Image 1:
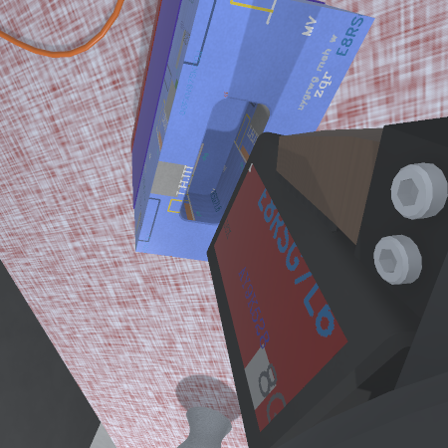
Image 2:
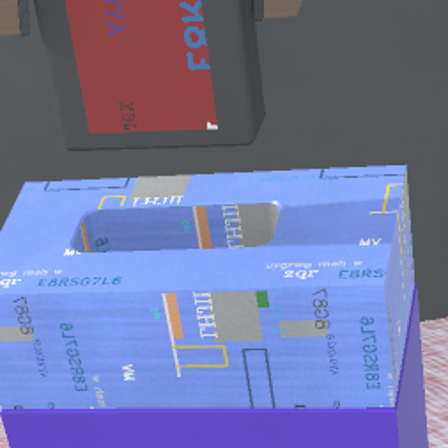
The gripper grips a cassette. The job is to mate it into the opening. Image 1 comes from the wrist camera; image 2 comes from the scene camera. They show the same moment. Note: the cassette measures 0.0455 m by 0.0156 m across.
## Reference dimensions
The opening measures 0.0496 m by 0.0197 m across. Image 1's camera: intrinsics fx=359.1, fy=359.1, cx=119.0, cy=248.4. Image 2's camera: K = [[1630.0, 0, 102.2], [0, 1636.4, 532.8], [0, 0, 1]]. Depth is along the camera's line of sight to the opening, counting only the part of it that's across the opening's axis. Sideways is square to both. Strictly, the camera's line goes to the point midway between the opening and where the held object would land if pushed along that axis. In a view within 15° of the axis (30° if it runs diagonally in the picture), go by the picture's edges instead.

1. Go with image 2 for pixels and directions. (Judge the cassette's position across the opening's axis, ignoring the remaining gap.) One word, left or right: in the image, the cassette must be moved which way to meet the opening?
left
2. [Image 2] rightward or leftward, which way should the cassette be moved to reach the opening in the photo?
leftward
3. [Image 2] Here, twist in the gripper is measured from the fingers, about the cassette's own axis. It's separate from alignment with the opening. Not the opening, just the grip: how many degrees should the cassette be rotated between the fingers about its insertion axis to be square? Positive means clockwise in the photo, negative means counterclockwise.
-19°
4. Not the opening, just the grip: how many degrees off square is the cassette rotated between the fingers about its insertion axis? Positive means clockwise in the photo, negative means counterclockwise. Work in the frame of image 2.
19°
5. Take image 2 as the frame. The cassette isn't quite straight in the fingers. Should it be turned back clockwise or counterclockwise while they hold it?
It should be turned back counterclockwise, 19 degrees.
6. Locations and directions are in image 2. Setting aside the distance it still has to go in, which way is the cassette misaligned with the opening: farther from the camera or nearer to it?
Nearer
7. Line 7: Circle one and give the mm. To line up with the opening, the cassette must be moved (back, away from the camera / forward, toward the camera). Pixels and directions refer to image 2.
Back, away from the camera, 4 mm
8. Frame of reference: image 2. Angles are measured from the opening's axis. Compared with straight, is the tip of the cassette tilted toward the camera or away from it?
The tip is tilted 2° toward the camera.
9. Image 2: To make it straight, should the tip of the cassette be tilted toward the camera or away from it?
The tip should be tilted 2° away from the camera.
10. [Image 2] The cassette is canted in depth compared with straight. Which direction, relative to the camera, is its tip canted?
Toward the camera
